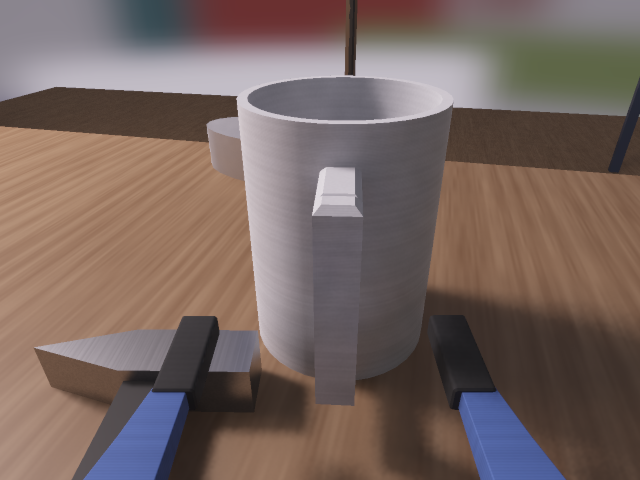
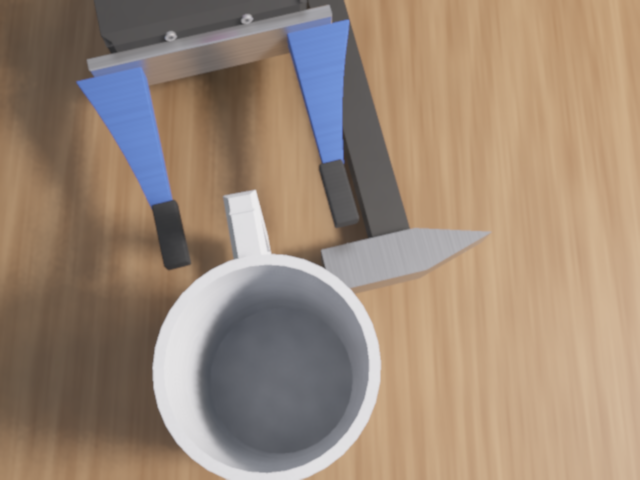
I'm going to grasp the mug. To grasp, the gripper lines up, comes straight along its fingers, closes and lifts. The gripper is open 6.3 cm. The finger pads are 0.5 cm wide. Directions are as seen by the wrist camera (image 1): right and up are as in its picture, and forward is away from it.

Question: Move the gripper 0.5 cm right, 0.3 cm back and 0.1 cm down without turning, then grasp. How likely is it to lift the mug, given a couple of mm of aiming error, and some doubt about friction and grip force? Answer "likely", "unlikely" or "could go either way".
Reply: likely
